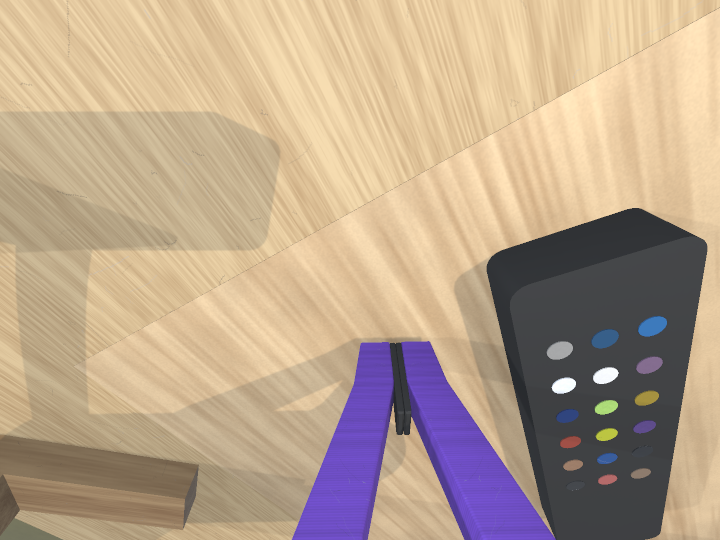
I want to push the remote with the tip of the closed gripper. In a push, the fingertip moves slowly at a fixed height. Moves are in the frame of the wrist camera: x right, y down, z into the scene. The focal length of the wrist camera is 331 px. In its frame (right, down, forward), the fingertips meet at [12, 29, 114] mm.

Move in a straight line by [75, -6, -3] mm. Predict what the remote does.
It slides, and turns clockwise by about 30° (seen from above).
